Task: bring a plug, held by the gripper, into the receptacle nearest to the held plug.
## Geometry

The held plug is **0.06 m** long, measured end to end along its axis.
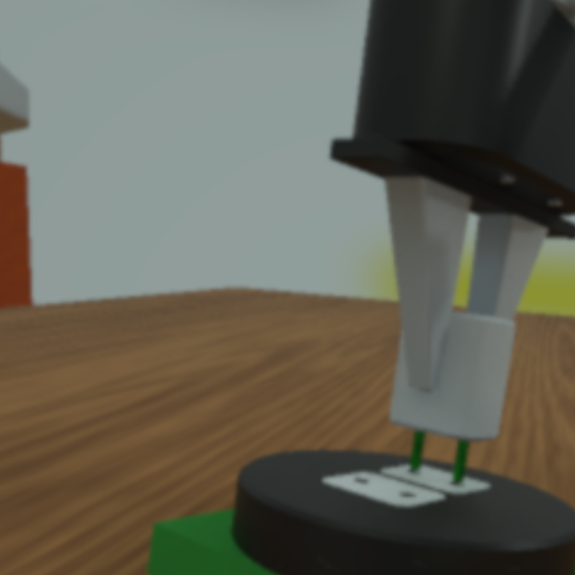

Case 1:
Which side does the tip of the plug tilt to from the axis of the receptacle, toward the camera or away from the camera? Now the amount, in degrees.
0°
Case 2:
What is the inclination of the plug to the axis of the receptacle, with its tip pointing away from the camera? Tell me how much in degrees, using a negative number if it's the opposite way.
0
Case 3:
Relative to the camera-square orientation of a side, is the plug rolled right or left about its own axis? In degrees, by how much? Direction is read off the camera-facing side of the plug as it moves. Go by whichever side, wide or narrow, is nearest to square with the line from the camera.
left, 30°
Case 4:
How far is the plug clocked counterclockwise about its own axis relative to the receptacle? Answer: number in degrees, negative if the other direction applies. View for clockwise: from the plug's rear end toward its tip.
0
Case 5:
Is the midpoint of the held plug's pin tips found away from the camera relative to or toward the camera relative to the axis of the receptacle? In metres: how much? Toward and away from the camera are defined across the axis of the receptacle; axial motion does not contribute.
Hard to tell from this view: probably between 0.0100 m toward and 0.0080 m away. I'd look again from closer, or from another side.
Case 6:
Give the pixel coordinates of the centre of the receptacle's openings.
[435, 477]
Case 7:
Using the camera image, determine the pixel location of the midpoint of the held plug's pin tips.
[435, 475]
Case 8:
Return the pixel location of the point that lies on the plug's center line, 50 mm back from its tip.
[456, 341]
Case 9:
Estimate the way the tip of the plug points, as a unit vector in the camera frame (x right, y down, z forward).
[-0.14, 0.98, 0.12]
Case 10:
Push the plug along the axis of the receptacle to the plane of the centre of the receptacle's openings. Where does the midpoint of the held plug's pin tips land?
[435, 477]
